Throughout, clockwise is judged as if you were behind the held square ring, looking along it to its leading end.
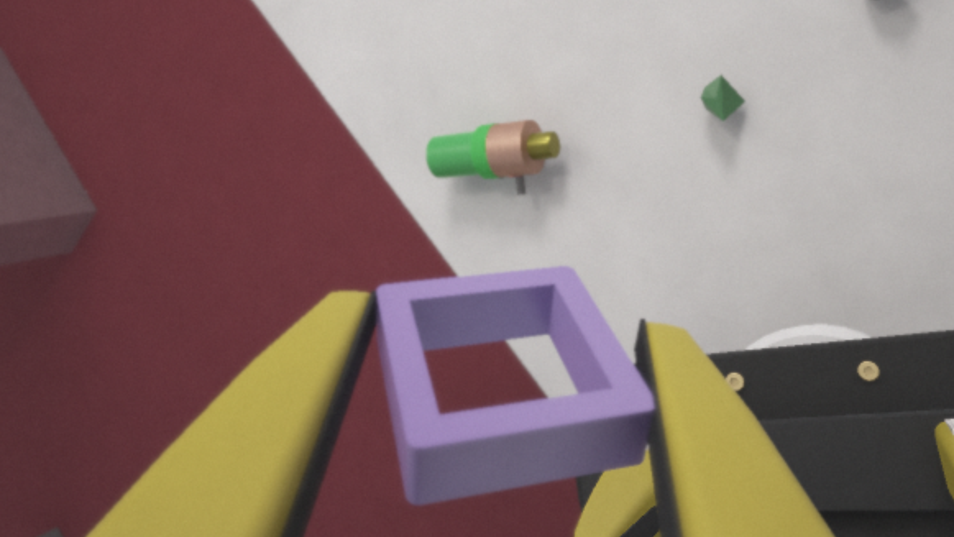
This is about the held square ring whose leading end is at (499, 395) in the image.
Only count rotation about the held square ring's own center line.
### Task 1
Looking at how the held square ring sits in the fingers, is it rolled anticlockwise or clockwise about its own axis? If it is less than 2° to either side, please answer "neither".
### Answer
anticlockwise
